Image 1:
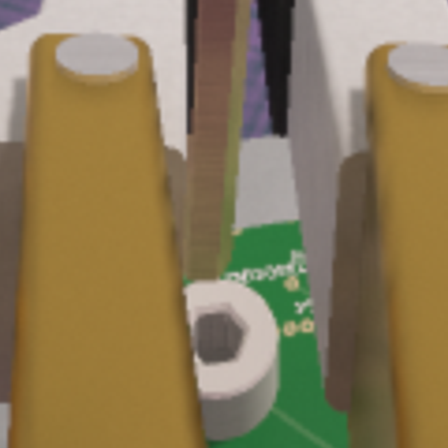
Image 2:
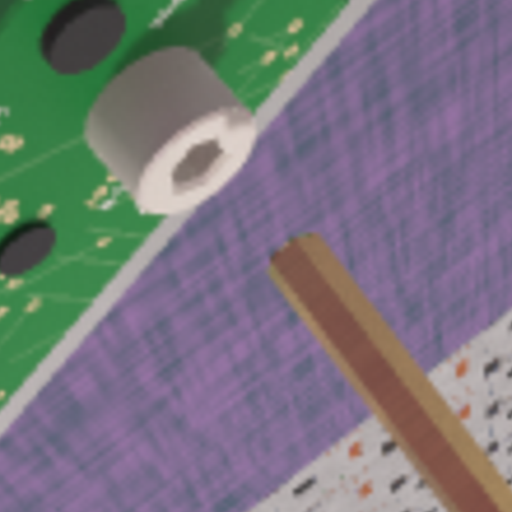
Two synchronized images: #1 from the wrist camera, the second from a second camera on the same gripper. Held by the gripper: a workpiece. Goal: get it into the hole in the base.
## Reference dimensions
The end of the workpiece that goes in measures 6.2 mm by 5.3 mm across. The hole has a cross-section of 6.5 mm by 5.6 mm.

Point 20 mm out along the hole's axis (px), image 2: (334, 320)
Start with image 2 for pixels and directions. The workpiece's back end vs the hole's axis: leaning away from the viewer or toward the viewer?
Away
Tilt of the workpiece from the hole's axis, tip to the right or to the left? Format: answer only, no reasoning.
Right
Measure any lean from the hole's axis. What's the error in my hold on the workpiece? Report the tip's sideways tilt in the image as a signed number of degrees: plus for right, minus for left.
4°
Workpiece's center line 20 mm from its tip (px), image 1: (210, 123)
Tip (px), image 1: (202, 261)
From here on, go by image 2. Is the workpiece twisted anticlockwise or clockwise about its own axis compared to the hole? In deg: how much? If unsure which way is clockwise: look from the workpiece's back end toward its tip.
8 degrees clockwise
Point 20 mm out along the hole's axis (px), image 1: (208, 219)
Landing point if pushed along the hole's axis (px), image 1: (206, 326)
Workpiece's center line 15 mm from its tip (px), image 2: (386, 377)
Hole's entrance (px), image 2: (200, 165)
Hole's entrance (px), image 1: (215, 334)
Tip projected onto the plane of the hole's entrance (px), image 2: (212, 160)
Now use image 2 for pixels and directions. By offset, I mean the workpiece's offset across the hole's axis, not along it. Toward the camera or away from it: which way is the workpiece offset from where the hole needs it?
Away
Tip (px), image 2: (290, 249)
